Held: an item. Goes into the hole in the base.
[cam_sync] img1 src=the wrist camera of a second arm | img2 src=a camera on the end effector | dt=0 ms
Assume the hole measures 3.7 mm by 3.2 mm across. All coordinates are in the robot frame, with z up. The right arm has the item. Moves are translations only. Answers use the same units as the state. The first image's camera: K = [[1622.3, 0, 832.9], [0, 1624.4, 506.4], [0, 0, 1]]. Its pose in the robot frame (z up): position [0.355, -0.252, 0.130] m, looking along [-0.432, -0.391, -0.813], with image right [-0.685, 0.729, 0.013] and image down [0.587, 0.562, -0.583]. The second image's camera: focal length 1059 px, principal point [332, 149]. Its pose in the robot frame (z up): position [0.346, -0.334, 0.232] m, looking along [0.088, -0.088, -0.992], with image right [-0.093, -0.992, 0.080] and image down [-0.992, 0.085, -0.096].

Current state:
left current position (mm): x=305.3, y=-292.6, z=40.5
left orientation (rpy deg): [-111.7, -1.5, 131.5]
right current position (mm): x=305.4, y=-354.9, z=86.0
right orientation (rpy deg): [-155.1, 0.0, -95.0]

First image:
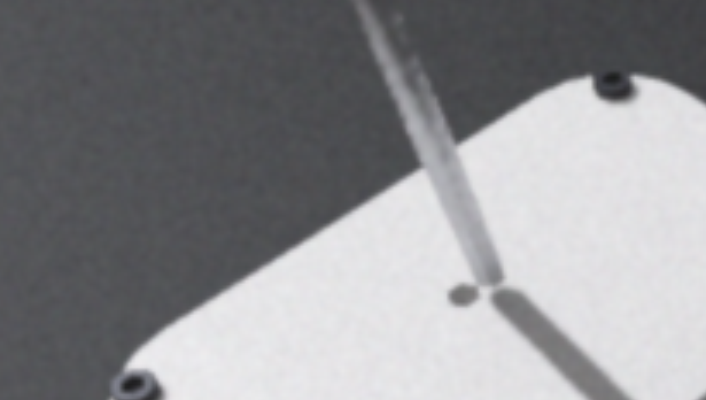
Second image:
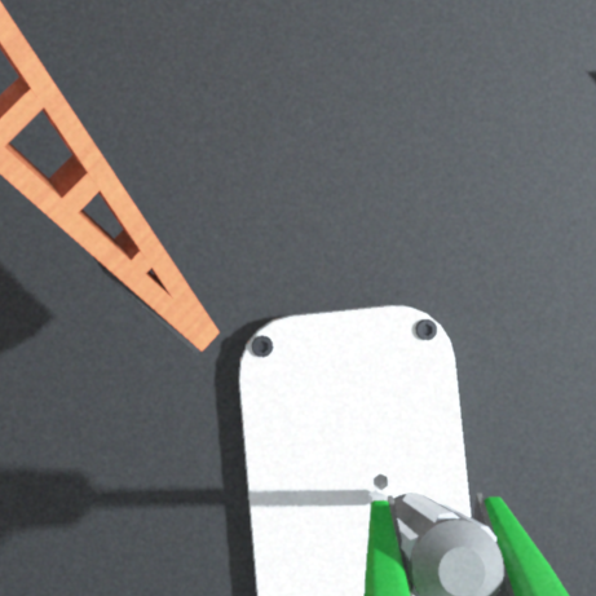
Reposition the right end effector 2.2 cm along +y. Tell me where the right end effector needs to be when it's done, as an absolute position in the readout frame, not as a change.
x=305.4, y=-332.9, z=86.0
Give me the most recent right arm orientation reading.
[-155.1, 0.0, -95.0]
